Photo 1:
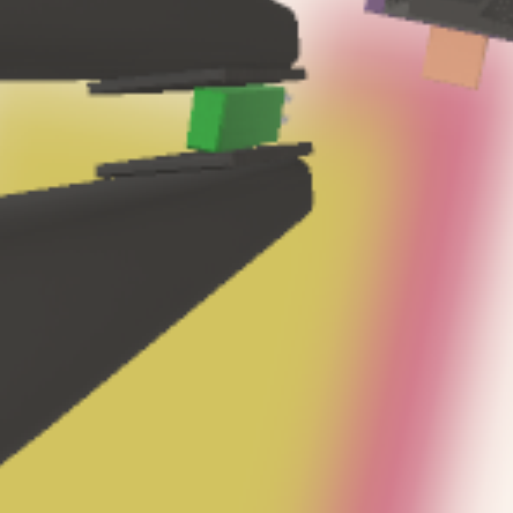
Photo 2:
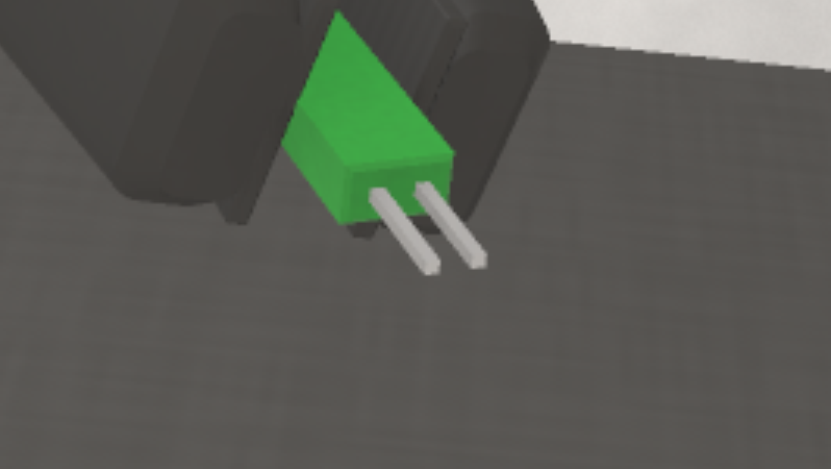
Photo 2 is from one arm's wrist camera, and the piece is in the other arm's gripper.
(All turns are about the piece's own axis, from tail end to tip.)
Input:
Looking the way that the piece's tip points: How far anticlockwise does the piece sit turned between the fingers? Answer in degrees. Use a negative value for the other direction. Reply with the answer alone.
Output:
-15.1
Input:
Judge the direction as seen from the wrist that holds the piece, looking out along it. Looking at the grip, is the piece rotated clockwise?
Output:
Yes
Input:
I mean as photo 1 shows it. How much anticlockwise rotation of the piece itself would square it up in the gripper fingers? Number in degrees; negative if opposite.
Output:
+15.1
